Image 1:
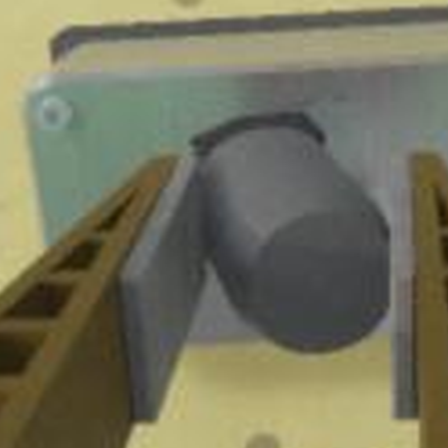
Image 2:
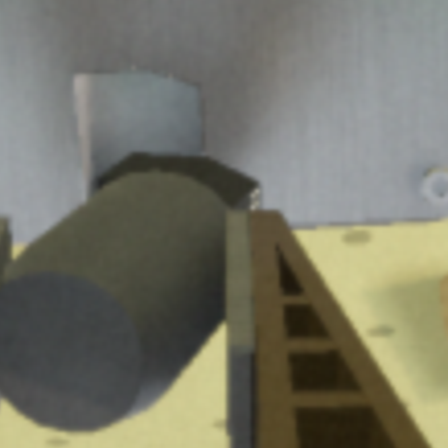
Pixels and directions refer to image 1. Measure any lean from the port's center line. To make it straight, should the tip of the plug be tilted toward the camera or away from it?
The tip should be tilted 5° toward the camera.

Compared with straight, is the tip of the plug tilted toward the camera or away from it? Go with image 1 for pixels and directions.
The tip is tilted 5° away from the camera.

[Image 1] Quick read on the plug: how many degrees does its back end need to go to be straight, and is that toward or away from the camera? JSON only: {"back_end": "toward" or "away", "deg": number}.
{"back_end": "away", "deg": 5}

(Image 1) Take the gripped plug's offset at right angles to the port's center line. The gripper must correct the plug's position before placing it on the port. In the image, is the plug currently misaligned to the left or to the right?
To the left

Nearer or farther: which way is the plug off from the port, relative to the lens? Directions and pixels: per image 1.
Nearer

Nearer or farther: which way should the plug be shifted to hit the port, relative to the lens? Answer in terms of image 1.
Farther

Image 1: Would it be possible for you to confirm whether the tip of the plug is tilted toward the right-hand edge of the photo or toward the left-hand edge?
It is tilted toward the left-hand edge.
